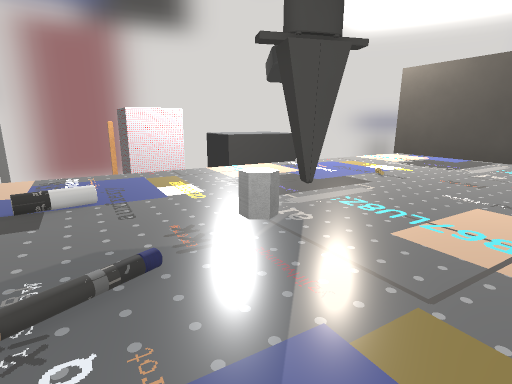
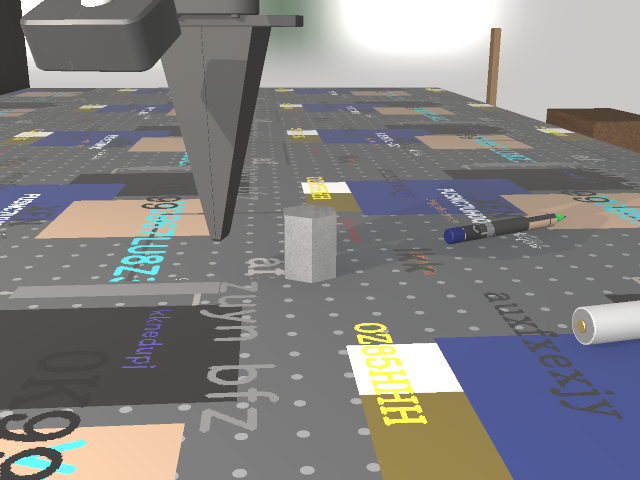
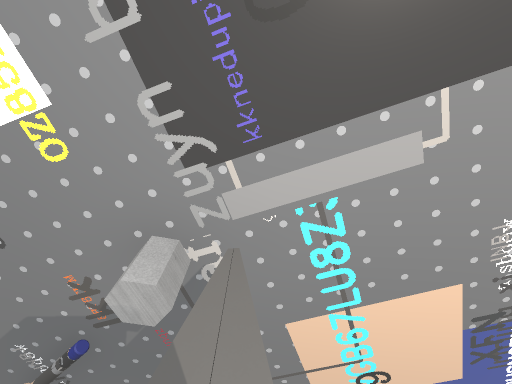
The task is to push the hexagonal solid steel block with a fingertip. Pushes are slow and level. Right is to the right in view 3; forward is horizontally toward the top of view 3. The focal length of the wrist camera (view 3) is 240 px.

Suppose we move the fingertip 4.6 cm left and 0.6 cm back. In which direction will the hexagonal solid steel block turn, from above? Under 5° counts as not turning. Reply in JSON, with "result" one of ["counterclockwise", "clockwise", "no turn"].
{"result": "counterclockwise"}

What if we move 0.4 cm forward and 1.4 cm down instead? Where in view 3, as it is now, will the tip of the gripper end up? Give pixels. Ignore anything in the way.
(236, 237)

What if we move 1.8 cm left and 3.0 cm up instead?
(189, 301)
